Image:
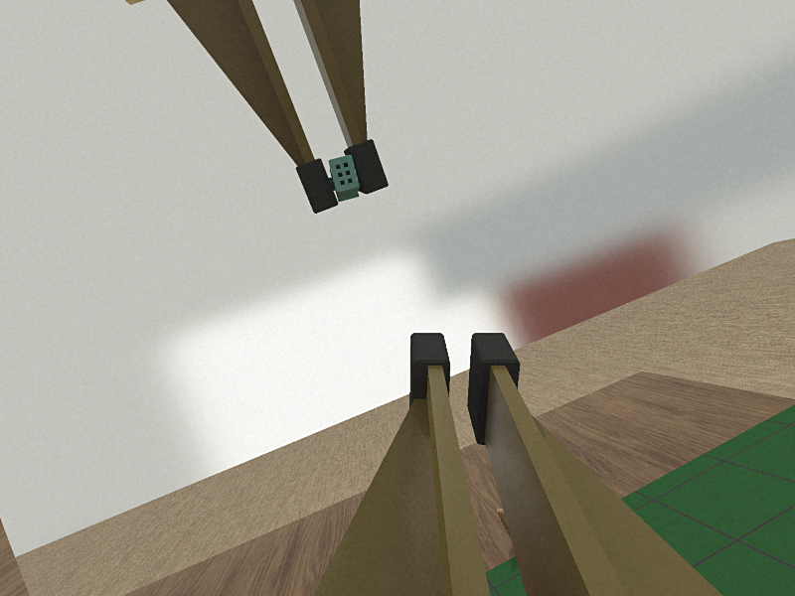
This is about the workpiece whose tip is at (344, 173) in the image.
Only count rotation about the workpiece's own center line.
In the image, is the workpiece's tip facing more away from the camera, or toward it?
Toward

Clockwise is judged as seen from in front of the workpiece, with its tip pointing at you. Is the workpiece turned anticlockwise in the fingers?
No

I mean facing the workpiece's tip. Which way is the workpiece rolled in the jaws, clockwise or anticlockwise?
Clockwise

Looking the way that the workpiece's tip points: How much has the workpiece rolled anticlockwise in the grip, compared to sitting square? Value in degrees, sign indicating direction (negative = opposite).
+6
